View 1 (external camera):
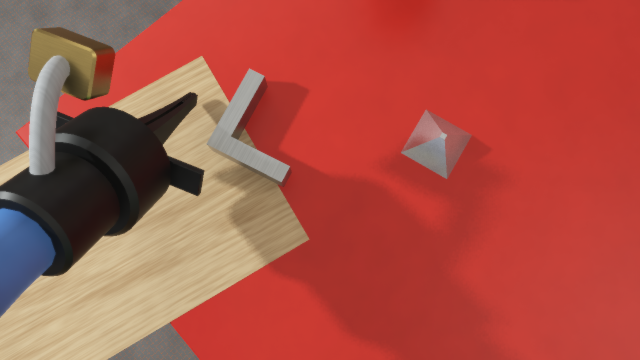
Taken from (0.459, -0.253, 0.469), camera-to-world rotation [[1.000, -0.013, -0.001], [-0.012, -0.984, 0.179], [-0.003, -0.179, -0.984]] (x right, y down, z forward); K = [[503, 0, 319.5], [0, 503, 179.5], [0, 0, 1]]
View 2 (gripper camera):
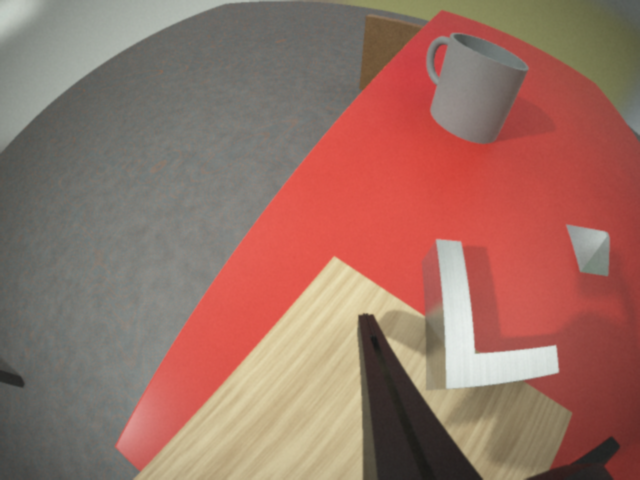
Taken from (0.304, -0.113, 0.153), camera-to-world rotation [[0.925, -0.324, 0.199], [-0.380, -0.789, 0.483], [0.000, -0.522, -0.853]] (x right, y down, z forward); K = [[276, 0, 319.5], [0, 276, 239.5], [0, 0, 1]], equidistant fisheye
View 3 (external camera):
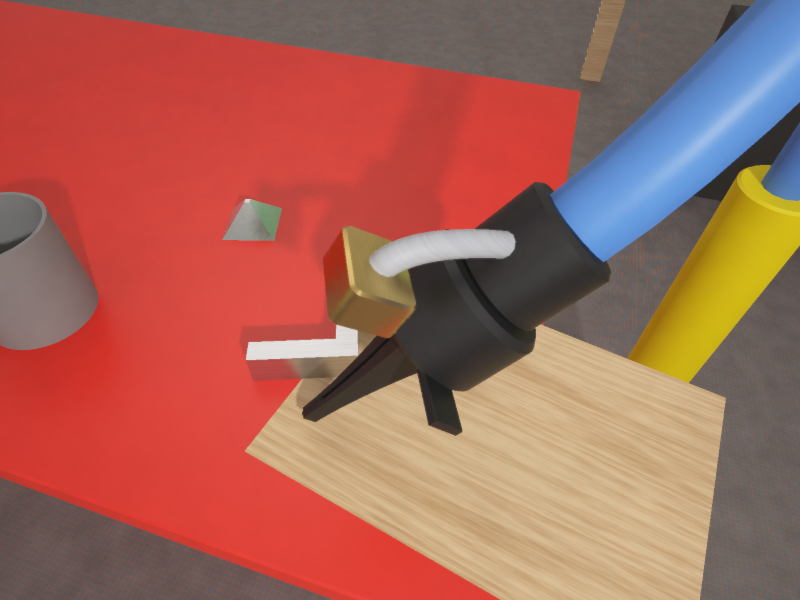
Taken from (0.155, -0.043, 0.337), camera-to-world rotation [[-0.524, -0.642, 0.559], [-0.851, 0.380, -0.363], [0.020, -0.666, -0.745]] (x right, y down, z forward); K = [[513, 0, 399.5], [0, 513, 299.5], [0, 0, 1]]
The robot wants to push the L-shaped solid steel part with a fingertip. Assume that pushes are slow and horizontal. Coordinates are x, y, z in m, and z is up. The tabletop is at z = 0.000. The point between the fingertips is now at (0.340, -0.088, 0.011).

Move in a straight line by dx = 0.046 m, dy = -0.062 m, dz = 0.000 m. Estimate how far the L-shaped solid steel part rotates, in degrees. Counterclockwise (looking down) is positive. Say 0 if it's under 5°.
30
